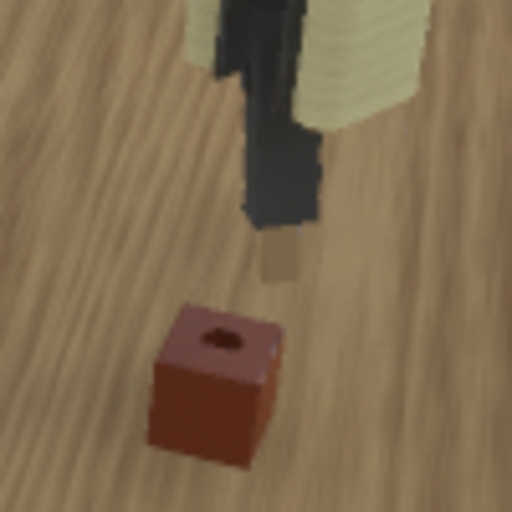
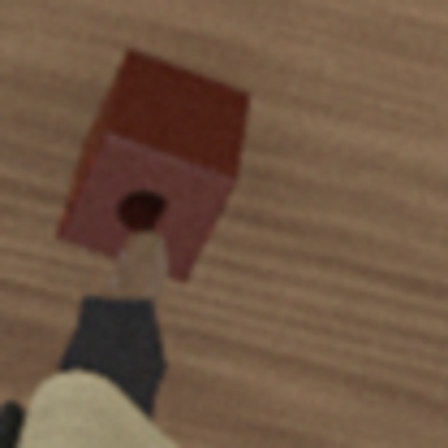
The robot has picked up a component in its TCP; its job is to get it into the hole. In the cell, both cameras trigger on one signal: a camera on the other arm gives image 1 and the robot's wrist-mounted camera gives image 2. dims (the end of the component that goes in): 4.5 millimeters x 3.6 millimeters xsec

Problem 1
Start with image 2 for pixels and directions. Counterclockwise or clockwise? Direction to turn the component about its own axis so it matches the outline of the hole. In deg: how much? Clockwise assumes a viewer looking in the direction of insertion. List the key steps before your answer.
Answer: Across its tip, its midline runs from (129, 251) to (171, 252)
Matched to the hole, that would run from (130, 243) to (170, 260)
So it's rolled about 29° counterclockwise
=> 29 degrees clockwise
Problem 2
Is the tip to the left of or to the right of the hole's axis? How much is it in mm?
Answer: 1.2 mm right
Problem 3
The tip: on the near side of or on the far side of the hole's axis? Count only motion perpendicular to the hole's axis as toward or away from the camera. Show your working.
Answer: Image 2: tip at (150, 252), hole at (144, 212)
Image 1: tip at (279, 277), hole at (222, 340)
Let g be the gap along the axis, d the offset away from image 2's camera, and s the offset to the right in image 2
s ≈ 1.2 mm
In image 2 it looks 2.8 mm out along the axis: 0.66 g + 0.75 d = 2.8
In image 1 it looks 5.5 mm across the axis (right is positive): -1.0 d + 0.01 s = 5.5
Solving: g = 10.5 mm, d = -5.5 mm
=> near side
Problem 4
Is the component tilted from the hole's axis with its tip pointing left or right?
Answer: right
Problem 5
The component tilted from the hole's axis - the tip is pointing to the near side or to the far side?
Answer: near side
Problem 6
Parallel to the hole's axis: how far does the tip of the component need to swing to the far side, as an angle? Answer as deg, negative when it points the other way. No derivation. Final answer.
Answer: 6
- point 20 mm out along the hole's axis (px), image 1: (241, 194)
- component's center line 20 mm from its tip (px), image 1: (283, 114)
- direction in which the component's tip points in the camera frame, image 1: [0.05, 0.82, 0.56]
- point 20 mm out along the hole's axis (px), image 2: (103, 393)
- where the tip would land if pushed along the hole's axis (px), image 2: (168, 166)
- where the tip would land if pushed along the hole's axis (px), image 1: (268, 352)
